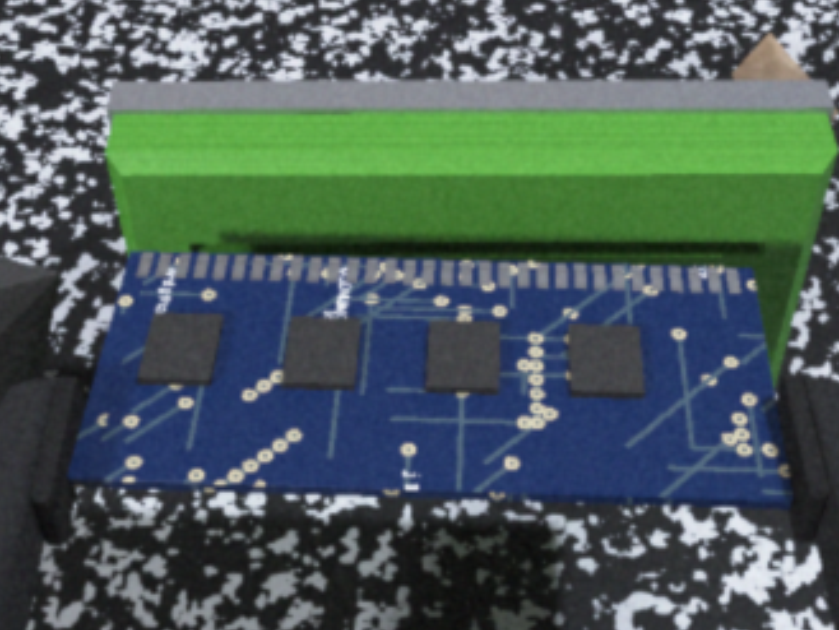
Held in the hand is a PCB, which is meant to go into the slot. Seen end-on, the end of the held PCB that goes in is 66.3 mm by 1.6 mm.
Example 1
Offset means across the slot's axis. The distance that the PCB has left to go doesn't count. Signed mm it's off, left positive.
4.2 mm
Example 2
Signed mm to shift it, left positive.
-4.2 mm
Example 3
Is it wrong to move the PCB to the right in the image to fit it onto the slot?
No
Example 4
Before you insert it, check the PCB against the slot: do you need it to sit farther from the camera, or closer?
Farther
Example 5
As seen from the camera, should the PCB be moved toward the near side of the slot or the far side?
far
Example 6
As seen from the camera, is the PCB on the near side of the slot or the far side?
near
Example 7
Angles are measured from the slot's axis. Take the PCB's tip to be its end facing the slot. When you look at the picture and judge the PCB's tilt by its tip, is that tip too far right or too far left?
The tip is too far right.
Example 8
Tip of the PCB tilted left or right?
Right
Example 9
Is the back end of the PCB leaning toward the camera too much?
Yes
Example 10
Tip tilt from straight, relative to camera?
2° away from the camera.
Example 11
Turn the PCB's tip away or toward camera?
toward
